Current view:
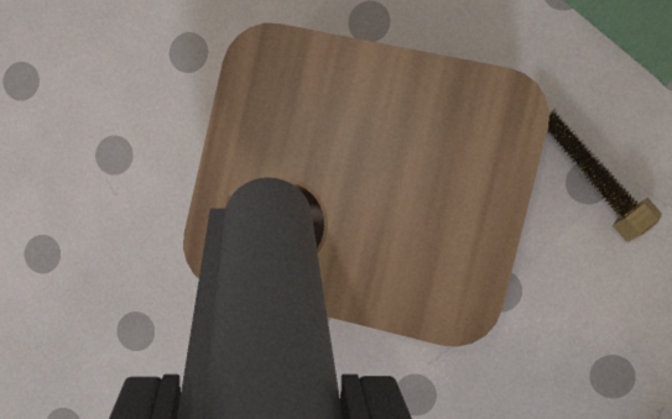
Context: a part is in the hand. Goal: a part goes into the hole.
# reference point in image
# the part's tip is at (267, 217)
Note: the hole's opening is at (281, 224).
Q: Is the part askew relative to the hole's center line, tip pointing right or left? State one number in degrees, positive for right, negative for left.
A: -10

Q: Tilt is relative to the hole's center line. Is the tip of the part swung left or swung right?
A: It's swung left.

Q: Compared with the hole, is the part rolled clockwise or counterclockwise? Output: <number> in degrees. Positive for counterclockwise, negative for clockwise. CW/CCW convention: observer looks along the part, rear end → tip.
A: 11

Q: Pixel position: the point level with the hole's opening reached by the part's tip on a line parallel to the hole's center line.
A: (279, 220)

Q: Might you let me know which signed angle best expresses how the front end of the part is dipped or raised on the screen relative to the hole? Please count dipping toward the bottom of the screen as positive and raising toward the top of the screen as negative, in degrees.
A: -24°

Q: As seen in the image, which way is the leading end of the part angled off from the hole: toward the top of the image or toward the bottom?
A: top

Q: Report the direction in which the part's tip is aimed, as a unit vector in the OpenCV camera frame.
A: [-0.02, -0.42, 0.91]

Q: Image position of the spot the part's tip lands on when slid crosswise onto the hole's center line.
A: (269, 222)

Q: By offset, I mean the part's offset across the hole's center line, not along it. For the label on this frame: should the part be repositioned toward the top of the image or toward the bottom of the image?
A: Bottom

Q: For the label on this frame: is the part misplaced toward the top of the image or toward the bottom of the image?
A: Top

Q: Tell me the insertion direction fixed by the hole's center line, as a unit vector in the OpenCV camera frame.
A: [0.17, -0.02, 0.99]

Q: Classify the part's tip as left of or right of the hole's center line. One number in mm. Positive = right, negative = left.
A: -0.3
